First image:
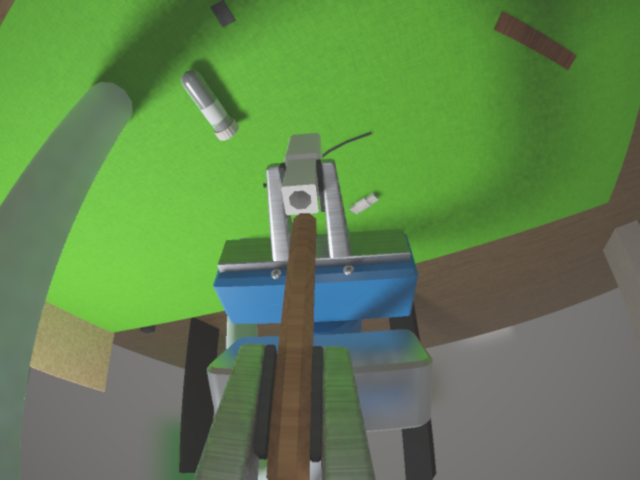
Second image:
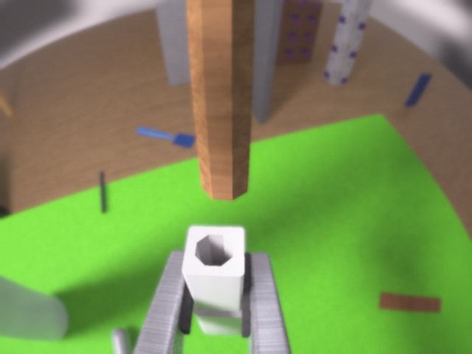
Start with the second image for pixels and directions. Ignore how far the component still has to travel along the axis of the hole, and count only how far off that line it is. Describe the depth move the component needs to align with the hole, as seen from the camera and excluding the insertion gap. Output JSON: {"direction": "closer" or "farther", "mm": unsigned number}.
{"direction": "closer", "mm": 1.6}

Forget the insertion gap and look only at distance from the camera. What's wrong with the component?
Too far from the camera.

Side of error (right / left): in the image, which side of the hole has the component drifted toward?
Right
